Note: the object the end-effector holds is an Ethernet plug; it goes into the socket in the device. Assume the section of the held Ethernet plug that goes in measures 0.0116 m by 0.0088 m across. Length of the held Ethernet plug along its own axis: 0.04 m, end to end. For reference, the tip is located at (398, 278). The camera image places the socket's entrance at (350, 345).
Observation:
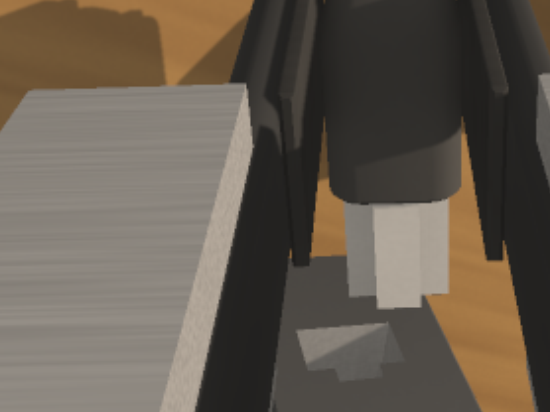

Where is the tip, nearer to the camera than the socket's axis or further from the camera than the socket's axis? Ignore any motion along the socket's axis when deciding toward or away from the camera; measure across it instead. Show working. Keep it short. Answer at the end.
Tip at (398, 278), socket at (350, 345)
Gap along the axis ≈ 9.9 mm
Pushed straight in, it lands at (387, 343)
Its miss has a component of 8.4 px further from the camera
Scale that way ≈ 5.5 px/mm
Offset = 8.4 / 5.5 = 1.5 mm
Answer: Further
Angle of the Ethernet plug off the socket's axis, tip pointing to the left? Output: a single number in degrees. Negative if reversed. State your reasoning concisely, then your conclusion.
Tip at (398, 278)
30 mm back along its center line: (391, 53)
If it were straight, that would be at (436, 51)
The difference has a component of 44.6 px to the left
At about 9.37 px/mm, that's 44.6 / 9.37 = 4.8 mm
Its rear end leans asin(4.8 / 30) = 9° that way, so its tip points to the right
Answer: -9
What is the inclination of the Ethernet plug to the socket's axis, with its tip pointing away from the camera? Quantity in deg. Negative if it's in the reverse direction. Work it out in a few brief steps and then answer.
If it were straight, the Ethernet plug would be seen about 54° from end-on
It's seen about 51° from end-on
Its rear end leans 54 - 51 = 3° nearer to the camera, so its tip points further from the camera
Answer: 3
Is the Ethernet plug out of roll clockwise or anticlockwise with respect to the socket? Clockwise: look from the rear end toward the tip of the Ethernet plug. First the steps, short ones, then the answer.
Across its tip, its midline runs from (350, 279) to (446, 277)
Matched to the socket, that would run from (351, 288) to (444, 268)
So it's rolled about 16° clockwise
Answer: Clockwise
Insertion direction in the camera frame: [-0.13, 0.91, 0.40]
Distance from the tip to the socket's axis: 4.7 mm
